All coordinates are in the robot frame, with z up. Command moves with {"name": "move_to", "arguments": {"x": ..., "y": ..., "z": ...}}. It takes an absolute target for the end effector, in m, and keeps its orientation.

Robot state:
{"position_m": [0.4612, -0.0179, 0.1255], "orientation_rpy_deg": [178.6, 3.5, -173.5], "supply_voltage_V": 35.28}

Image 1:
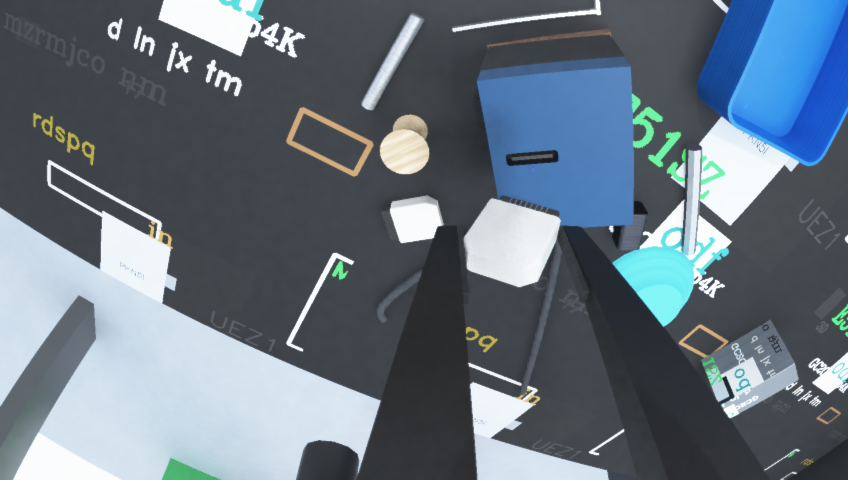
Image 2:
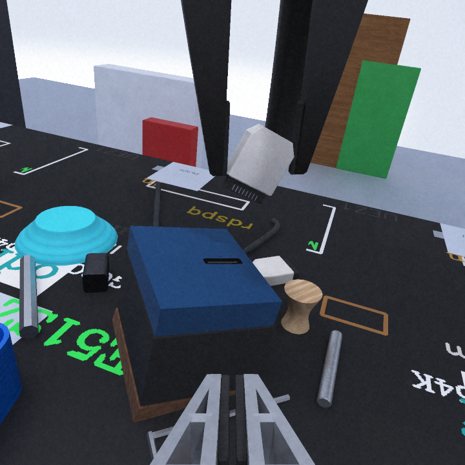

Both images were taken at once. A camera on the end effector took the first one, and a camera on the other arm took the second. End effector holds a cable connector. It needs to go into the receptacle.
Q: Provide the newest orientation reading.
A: [178.6, 3.5, -173.5]

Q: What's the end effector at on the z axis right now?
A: 0.1255

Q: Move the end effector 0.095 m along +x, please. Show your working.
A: Now at [0.4612, -0.0179, 0.1255]
Move by [0.0950, 0.0000, 0.0000]
x: 0.4612 + 0.0950 = 0.5562
y: -0.0179 + 0.0000 = -0.0179
z: 0.1255 + 0.0000 = 0.1255
Answer: {"name": "move_to", "arguments": {"x": 0.5562, "y": -0.0179, "z": 0.1255}}
